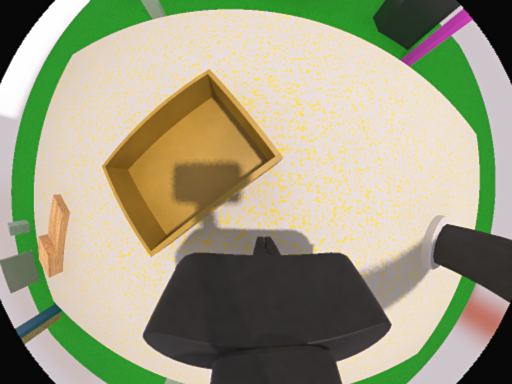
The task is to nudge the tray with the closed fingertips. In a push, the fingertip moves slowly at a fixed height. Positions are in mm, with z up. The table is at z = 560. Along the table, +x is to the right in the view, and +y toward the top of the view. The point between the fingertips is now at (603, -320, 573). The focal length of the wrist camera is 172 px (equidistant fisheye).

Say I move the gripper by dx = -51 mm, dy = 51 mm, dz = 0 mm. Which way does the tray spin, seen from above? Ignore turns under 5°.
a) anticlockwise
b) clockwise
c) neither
c

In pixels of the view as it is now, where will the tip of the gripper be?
(206, 181)
